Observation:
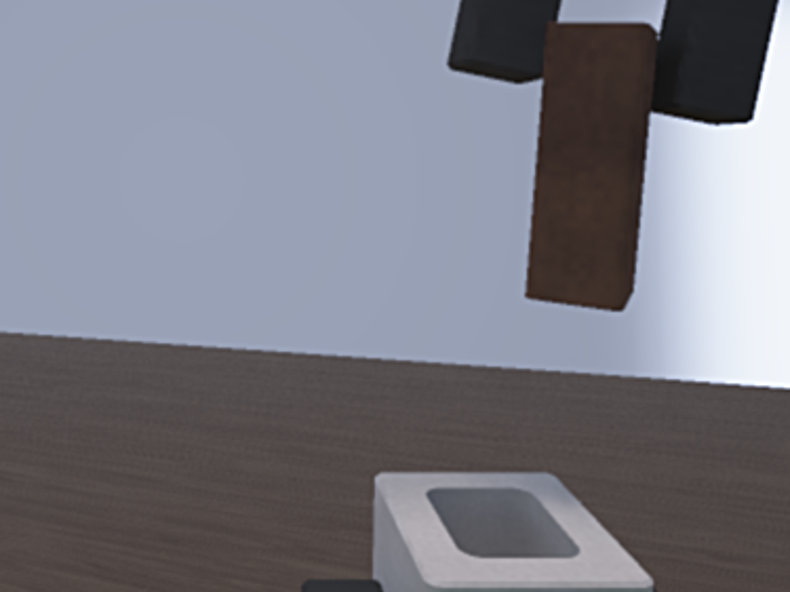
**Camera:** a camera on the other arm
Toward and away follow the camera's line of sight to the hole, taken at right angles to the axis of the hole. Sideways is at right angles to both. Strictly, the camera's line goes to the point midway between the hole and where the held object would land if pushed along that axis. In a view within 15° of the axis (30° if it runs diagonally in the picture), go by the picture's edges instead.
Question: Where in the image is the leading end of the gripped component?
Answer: [580, 294]

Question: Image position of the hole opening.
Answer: [498, 520]

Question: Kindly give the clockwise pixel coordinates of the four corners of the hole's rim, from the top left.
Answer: [421, 487], [528, 487], [588, 558], [462, 558]

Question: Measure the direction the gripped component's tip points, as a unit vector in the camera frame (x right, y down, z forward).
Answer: [-0.04, 0.99, 0.10]

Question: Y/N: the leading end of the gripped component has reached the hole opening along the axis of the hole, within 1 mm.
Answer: no

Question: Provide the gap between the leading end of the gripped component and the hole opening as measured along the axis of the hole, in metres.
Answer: 0.0231 m

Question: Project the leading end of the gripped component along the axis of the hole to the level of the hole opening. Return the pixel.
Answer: [572, 490]

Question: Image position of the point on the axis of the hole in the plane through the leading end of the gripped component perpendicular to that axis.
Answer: [505, 310]

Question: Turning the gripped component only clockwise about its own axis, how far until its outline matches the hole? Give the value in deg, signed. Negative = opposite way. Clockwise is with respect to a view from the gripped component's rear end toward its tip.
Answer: -30

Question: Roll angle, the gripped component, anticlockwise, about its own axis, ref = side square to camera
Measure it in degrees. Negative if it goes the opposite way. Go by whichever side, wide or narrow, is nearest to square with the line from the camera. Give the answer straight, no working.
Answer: -7

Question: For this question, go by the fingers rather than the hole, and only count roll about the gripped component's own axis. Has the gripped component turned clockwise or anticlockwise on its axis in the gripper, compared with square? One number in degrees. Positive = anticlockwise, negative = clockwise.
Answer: -30

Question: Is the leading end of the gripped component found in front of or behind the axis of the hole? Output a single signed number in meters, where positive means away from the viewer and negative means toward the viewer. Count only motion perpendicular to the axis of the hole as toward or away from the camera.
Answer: 0.0111

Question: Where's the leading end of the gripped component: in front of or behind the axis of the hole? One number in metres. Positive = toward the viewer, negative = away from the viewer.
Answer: -0.0111

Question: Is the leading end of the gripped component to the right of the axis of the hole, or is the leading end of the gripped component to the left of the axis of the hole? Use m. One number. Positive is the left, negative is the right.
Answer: -0.0076

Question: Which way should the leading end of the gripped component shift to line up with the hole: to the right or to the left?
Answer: left

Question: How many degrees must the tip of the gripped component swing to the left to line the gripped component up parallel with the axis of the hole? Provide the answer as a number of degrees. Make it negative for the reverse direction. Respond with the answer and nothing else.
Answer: -2
